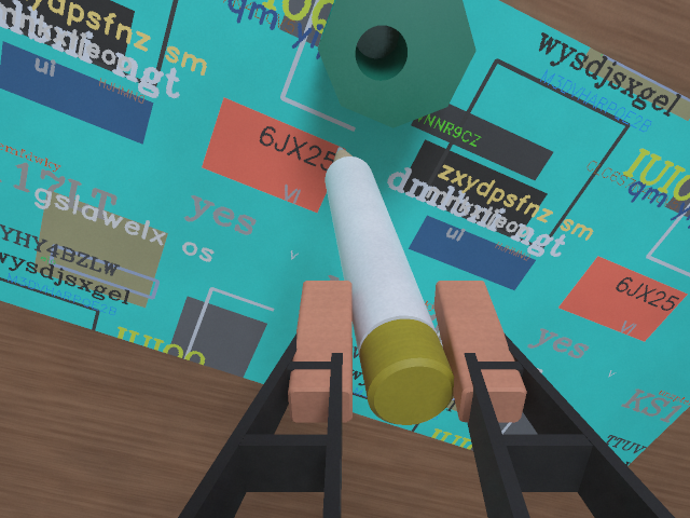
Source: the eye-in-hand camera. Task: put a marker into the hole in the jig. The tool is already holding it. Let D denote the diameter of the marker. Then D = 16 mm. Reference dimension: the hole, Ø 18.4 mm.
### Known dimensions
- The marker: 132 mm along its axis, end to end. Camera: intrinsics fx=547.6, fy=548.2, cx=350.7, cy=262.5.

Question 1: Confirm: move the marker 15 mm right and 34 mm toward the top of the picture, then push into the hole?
No. Tilt the marker's tail end 7° left, pivoting on its leading end. Then make that move, and guide it straight in.
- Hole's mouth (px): (381, 53)
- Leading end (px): (339, 149)
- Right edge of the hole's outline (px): (407, 53)
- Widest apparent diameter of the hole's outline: 56 px
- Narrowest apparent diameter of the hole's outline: 52 px
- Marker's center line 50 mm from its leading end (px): (356, 203)
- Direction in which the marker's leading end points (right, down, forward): [-0.12, -0.51, 0.85]
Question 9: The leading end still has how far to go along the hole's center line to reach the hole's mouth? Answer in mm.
Can't tell exactly when looking along the axis: probably 0 to 16 mm. A side view would settle it.
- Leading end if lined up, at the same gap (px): (381, 53)
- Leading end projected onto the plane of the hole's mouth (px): (339, 148)
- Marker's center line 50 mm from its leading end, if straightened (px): (337, 204)
